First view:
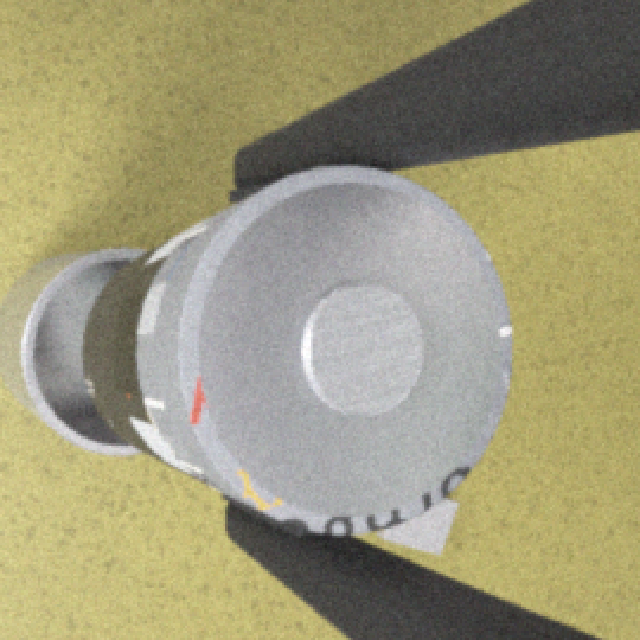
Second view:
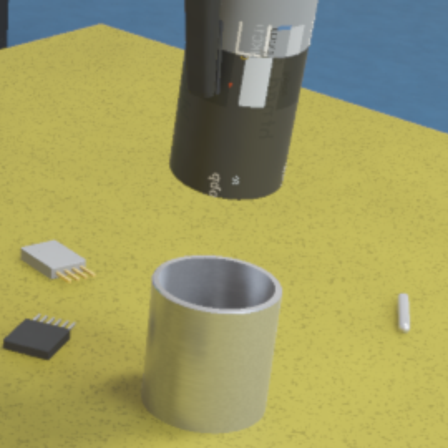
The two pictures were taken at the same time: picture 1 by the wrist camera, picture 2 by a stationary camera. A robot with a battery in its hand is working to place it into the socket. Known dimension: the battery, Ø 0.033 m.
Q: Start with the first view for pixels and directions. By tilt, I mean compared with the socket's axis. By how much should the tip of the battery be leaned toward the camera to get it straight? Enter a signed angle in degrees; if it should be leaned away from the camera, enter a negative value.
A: 6°
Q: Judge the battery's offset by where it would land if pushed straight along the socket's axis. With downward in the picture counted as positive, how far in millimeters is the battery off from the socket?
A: -2.7 mm
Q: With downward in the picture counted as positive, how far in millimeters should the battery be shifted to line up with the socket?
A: +2.7 mm
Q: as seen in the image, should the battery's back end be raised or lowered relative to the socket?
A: it should be lowered.
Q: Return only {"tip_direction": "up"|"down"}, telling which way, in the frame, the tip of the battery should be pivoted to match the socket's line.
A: {"tip_direction": "up"}
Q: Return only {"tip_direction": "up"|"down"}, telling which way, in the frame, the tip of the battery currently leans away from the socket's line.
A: {"tip_direction": "down"}
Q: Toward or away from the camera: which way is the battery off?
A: Toward the camera
